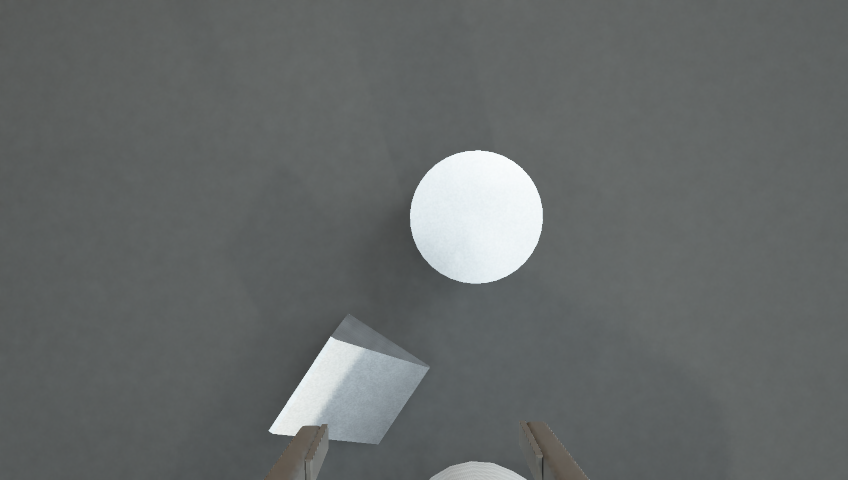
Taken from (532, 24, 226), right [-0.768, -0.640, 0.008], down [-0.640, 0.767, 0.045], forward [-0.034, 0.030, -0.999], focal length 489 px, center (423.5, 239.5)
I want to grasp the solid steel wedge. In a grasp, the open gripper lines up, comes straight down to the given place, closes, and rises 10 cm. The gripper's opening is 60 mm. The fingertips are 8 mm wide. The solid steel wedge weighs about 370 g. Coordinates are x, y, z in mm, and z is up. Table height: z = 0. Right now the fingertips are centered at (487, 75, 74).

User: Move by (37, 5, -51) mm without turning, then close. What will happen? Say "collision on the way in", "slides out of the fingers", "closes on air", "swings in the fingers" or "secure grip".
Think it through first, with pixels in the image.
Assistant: Open fingertips: (274, 335) and (418, 333)
Their height above the table: 23 mm
Way in: clear.
The fingers overlap it by 21 mm from their tips.
They meet a corner or a slope.
That's too steep for friction to hold.
Answer: slides out of the fingers

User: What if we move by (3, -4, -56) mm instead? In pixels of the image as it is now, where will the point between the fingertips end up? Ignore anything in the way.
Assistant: (423, 365)
